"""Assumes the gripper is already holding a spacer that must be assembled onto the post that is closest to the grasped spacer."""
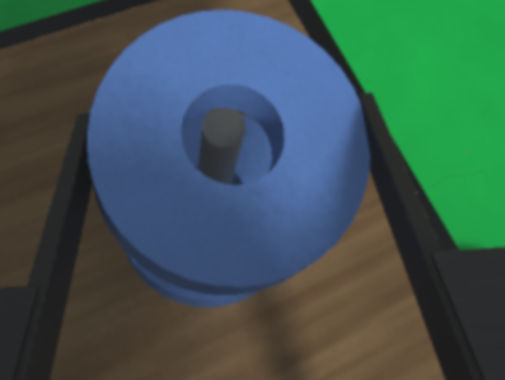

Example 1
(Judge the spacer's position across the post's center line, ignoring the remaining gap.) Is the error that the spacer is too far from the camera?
No
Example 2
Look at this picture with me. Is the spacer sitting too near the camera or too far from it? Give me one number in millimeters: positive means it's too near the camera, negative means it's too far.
+6.4 mm
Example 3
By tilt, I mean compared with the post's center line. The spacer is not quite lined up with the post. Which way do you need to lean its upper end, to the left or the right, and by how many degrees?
To the left, 4°
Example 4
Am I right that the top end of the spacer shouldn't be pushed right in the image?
Yes
